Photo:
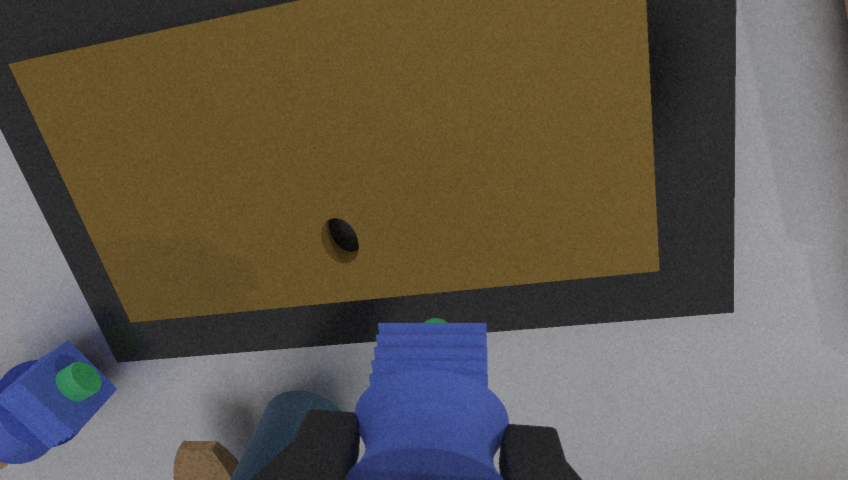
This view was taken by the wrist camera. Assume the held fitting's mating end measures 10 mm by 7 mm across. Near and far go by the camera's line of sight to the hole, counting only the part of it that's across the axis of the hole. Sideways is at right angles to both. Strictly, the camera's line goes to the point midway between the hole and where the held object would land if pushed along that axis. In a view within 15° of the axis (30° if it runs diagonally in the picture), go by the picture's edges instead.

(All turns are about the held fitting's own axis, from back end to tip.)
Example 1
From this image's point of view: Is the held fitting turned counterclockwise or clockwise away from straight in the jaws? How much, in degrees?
6° counterclockwise

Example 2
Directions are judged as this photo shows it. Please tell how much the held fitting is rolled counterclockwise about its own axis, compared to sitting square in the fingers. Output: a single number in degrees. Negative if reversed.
+6

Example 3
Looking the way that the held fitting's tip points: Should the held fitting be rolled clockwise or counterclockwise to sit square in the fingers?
clockwise
